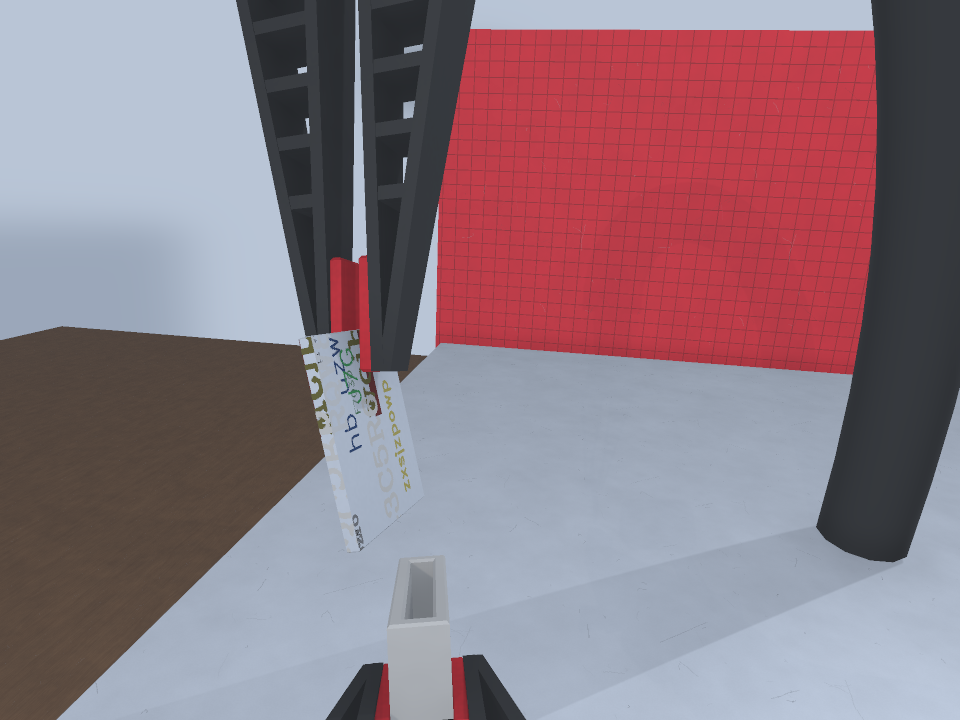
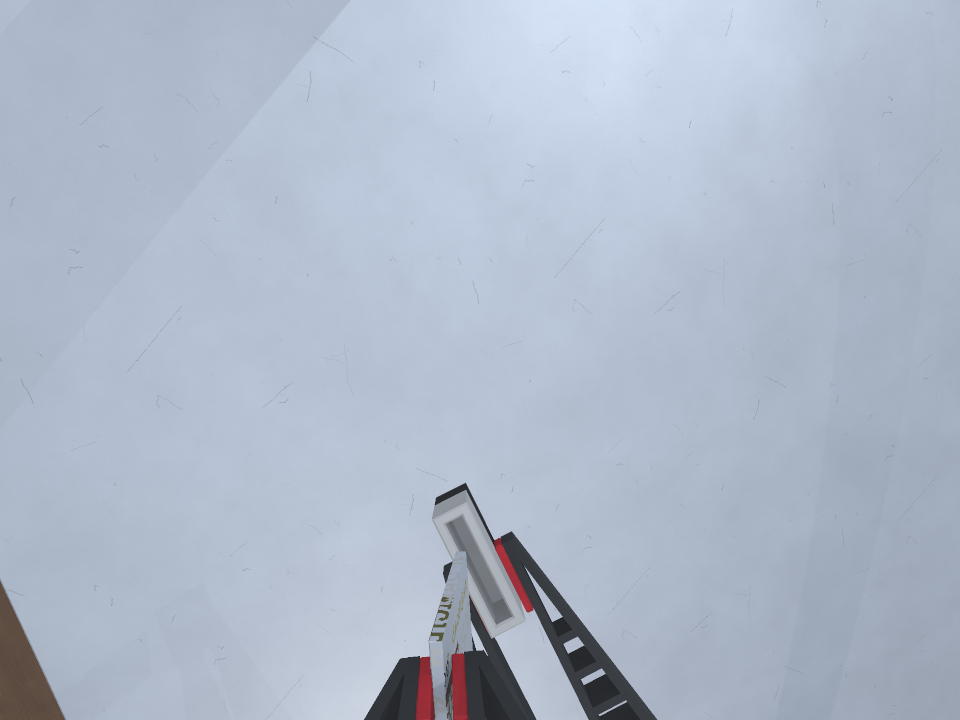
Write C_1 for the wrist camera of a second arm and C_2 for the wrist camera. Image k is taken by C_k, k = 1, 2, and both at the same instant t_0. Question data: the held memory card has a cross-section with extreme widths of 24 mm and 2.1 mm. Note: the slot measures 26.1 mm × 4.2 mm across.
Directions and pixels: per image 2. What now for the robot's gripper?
Tilt the held memory card's back end 8 deg to the right and 7 deg nearer to the camera, pivoting on its leading end. Twist it 23 deg anticlockwise, as seen from its back end. Move the held memory card 3.5 mm to the right and 3.1 mm nearer to the camera. Then push it straight in.
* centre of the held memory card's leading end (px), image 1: (390, 521)
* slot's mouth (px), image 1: (420, 584)
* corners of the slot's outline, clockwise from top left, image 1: (410, 560), (432, 558), (433, 615), (404, 618)
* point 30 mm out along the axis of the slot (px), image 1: (413, 405)
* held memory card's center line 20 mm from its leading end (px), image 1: (364, 403)
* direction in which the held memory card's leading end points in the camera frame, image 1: [0.20, 0.98, 0.06]
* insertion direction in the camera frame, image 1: [0.04, 1.00, -0.01]
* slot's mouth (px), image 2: (479, 571)
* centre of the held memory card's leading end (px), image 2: (464, 605)
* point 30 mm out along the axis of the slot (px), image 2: (484, 629)
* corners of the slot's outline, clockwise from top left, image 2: (445, 524), (461, 516), (512, 617), (496, 625)
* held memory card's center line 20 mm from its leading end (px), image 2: (451, 665)
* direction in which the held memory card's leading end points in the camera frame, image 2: [0.09, -0.12, 0.99]
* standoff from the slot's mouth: 11.2 mm
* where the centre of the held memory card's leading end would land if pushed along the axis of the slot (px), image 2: (464, 585)
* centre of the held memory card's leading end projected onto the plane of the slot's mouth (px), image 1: (393, 589)
